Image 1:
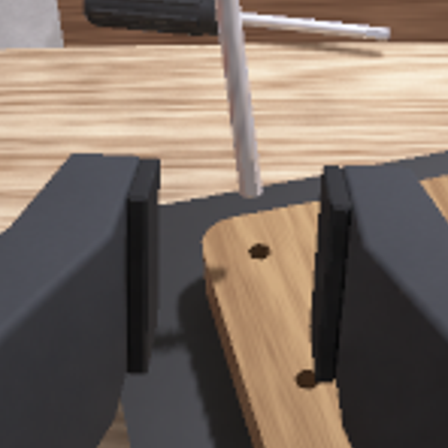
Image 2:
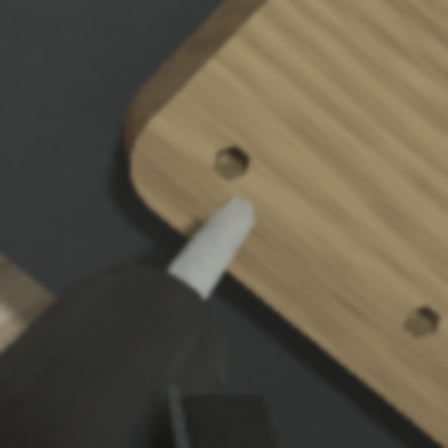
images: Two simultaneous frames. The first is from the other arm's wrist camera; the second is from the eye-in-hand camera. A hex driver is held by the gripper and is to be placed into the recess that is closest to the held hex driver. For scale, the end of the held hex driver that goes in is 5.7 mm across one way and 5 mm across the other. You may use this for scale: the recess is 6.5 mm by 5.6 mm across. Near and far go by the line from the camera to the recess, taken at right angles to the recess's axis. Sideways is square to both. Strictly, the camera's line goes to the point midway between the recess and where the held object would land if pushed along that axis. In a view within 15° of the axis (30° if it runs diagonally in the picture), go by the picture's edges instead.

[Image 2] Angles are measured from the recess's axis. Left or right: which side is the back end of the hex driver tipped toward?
Left
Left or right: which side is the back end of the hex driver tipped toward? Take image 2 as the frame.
Left
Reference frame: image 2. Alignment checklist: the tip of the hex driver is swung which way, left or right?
right
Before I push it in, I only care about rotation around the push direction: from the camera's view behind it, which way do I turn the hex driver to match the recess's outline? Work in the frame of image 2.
Clockwise
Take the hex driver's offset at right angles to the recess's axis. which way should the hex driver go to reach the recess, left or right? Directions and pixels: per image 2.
right
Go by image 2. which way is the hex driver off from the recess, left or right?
left
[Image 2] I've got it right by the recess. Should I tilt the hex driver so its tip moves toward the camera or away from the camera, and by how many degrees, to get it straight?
Tip toward the camera, 18°
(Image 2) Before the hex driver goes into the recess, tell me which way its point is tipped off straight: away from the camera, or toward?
Away
